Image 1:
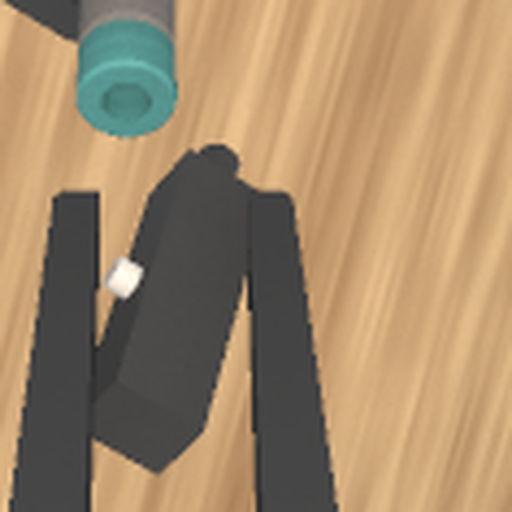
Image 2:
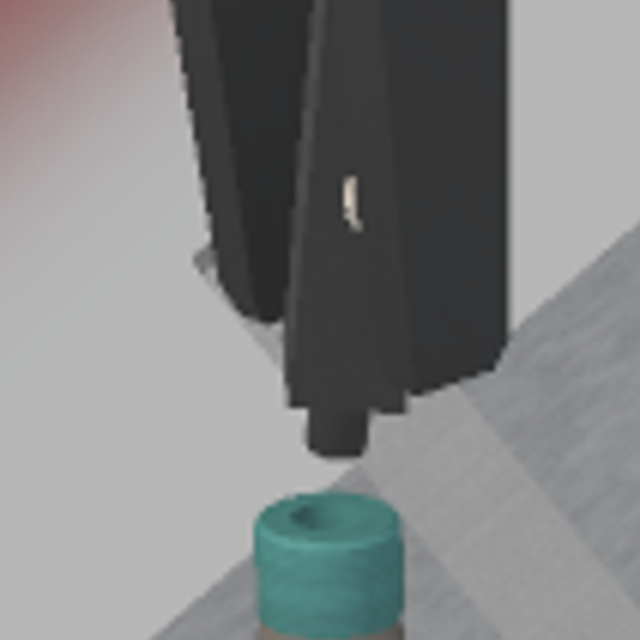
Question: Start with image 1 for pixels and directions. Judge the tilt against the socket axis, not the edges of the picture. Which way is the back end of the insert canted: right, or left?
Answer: It's canted left.
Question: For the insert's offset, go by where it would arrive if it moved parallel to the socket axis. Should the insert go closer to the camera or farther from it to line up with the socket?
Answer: Closer
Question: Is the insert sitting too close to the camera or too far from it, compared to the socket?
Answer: Too far
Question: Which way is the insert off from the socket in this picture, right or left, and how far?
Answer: Right, 7.6 mm
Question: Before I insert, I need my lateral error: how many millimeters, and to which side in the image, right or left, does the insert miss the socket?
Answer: 7.6 mm, right
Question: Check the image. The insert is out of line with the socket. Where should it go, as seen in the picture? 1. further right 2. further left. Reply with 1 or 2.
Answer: 2
